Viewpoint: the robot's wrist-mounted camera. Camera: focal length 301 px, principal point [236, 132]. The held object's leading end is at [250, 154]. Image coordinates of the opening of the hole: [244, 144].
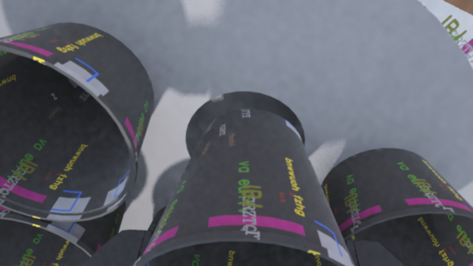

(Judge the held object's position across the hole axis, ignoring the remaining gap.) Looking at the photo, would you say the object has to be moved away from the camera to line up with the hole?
No
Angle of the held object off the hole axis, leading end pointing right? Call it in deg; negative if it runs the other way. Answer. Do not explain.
0
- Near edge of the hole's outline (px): [246, 91]
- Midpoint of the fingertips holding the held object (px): [247, 237]
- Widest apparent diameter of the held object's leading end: 105 px
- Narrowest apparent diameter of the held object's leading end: 82 px
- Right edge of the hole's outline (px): [304, 147]
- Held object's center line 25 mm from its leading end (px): [249, 193]
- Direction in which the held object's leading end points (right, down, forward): [0.06, -0.57, 0.82]
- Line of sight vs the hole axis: 37°
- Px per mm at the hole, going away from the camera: 1.7
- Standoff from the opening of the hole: 2.7 mm
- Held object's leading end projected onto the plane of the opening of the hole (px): [250, 150]
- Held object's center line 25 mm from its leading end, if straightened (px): [249, 193]
